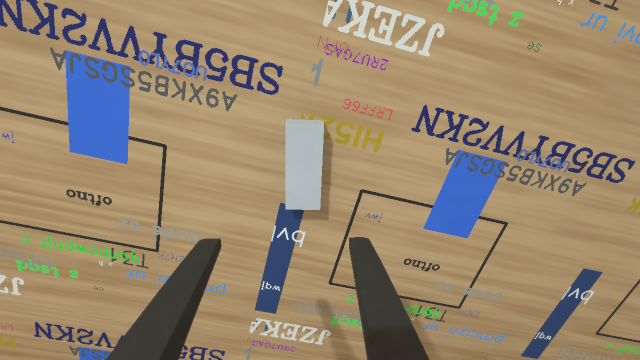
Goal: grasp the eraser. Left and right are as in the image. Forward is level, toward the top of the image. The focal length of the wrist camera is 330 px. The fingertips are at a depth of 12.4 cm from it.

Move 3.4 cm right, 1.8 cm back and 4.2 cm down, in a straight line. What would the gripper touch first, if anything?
Nothing

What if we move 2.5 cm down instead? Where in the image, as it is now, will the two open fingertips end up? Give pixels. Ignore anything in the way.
(234, 210) and (343, 209)

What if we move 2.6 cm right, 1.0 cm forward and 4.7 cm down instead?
(294, 169) and (391, 169)

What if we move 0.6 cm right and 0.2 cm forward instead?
(236, 237) and (364, 236)

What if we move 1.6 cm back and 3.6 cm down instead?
(243, 227) and (340, 227)
